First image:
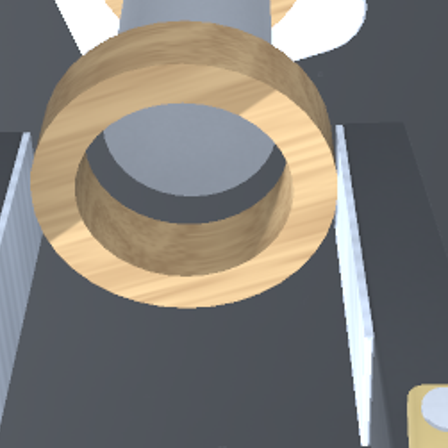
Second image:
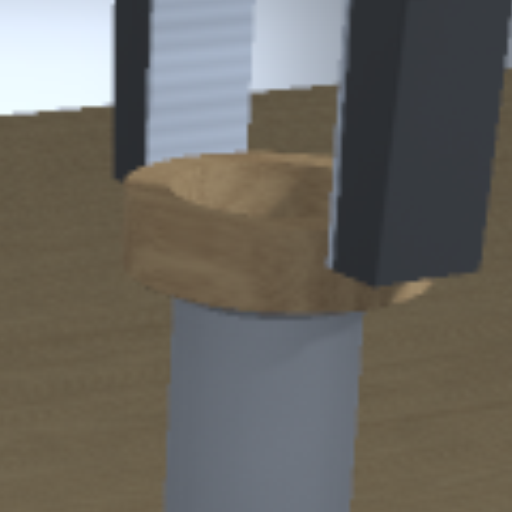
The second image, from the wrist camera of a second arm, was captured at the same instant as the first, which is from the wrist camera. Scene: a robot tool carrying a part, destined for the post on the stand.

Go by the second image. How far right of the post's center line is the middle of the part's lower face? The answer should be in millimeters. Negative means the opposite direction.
+0.7
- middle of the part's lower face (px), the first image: (187, 144)
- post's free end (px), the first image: (190, 127)
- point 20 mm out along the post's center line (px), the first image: (184, 224)
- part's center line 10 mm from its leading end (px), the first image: (184, 191)
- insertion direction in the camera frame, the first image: [0.00, -0.48, 0.88]
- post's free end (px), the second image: (268, 291)
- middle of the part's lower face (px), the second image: (275, 268)
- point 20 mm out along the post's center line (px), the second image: (277, 136)
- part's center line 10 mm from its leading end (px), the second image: (280, 191)
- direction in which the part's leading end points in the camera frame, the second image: [0.00, 0.95, 0.30]
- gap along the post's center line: 3.0 mm
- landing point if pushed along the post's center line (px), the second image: (274, 291)
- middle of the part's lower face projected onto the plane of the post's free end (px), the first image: (188, 131)

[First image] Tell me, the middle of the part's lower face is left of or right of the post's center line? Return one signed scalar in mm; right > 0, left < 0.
-0.3

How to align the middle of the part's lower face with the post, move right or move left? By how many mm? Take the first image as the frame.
right, 0.3 mm
